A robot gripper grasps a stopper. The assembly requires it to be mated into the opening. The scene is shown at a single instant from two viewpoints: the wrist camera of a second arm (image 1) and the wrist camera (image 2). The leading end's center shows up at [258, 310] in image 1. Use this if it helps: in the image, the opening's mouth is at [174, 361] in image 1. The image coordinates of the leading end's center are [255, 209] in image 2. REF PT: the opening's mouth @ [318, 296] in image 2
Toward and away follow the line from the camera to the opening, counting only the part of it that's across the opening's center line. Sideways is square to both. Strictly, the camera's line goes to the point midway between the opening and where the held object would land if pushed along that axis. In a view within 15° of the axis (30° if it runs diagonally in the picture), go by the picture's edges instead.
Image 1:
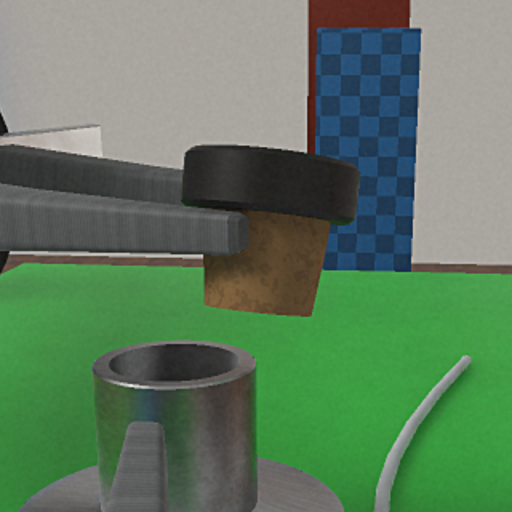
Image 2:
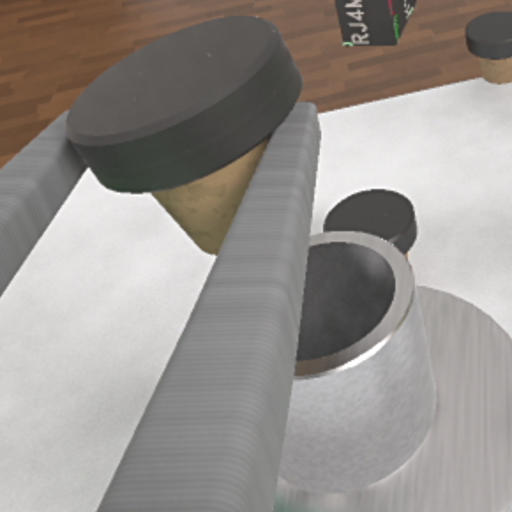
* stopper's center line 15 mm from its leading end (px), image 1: [265, 232]
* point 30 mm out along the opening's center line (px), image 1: [169, 203]
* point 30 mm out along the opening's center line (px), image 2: [277, 149]
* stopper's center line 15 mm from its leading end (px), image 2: [213, 141]
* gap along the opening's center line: 9 mm
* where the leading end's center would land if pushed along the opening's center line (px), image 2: [266, 248]
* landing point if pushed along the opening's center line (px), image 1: [258, 354]

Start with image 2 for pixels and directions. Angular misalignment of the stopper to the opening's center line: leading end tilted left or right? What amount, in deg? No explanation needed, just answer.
11° right

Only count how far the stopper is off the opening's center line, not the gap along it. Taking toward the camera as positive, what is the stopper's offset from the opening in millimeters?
-16 mm

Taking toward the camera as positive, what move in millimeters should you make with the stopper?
16 mm

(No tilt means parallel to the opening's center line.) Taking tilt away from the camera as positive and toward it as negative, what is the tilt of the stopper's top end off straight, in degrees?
+6°

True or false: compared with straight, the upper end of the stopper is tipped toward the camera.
False
